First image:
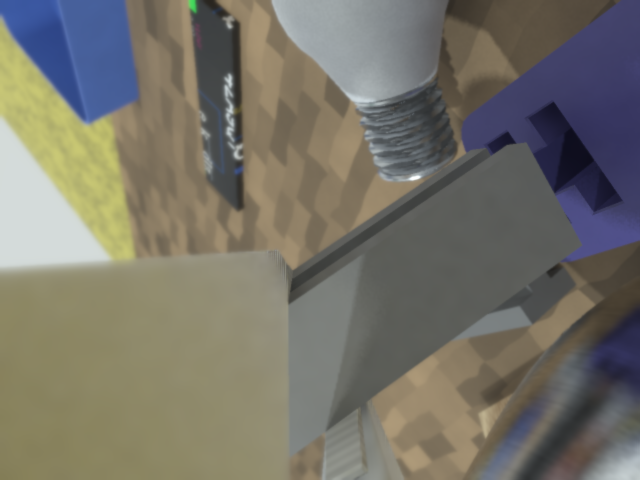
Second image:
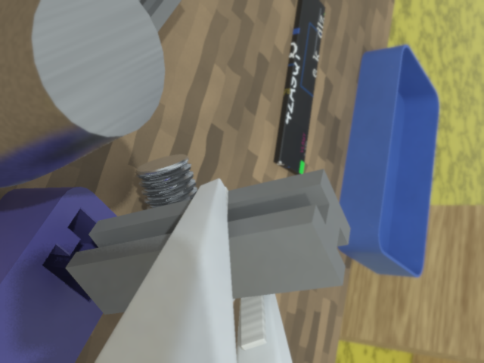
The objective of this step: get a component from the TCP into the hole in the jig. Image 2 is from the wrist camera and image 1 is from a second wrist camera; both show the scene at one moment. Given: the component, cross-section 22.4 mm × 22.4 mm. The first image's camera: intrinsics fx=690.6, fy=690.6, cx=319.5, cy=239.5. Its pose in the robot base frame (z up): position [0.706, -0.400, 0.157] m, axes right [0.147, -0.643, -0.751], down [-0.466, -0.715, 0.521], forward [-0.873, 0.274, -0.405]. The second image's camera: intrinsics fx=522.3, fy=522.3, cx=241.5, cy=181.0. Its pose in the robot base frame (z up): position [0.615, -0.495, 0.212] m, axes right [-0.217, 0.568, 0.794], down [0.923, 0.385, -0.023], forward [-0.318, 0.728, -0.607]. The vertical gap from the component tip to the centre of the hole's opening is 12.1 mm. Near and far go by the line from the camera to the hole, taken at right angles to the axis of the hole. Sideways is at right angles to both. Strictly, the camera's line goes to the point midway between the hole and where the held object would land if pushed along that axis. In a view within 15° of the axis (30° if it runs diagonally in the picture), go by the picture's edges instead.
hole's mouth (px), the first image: (548, 171)
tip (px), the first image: (523, 194)
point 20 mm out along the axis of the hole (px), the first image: (486, 219)
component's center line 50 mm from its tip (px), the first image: (318, 337)
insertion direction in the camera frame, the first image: [0.75, -0.52, 0.40]
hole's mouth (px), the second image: (85, 255)
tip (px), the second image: (101, 266)
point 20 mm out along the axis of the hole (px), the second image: (122, 258)
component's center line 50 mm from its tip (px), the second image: (227, 244)
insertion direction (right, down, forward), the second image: [-0.79, 0.02, 0.61]
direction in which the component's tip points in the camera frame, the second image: [-0.87, 0.21, 0.45]
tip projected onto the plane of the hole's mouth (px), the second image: (79, 264)
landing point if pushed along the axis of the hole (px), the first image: (560, 165)
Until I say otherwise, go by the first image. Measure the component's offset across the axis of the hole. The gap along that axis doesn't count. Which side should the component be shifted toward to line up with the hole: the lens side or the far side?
the far side
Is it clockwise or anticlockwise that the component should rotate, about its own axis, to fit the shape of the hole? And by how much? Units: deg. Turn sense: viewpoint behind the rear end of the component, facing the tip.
anticlockwise, 11°
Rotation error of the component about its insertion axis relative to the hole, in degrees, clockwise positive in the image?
+11
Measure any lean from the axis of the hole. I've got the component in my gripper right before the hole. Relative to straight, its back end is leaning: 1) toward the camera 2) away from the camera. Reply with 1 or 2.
2
